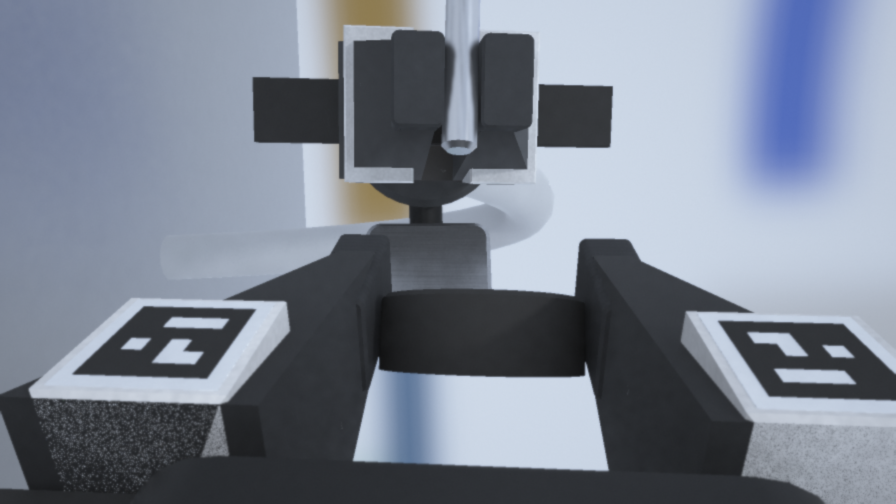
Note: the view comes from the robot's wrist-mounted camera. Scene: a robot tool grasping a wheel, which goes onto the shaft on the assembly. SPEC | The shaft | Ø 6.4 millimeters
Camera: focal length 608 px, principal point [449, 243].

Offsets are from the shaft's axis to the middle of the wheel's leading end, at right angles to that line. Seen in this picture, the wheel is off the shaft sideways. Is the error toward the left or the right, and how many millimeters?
Toward the right, 4.6 mm
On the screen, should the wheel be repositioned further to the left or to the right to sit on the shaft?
It should be repositioned further to the left.
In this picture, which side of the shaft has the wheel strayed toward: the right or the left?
It has strayed toward the right.
